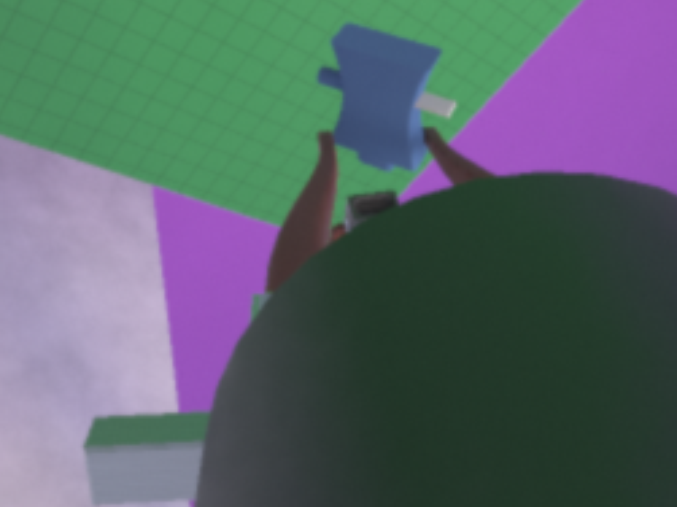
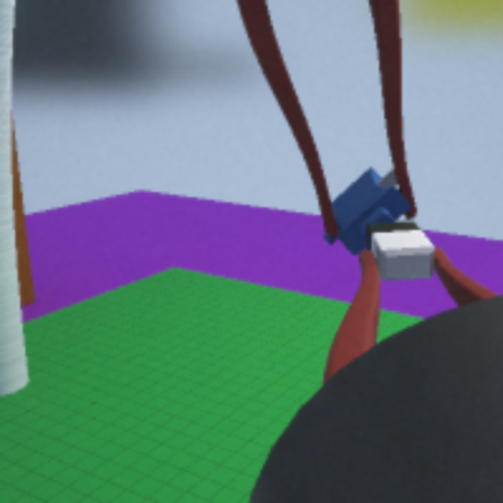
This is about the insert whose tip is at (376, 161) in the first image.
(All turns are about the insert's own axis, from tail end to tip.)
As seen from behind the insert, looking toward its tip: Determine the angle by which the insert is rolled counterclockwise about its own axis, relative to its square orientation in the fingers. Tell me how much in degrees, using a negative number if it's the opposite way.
-31
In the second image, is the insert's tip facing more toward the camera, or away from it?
toward
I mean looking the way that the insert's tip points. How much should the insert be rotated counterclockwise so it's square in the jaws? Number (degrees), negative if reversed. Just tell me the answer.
31
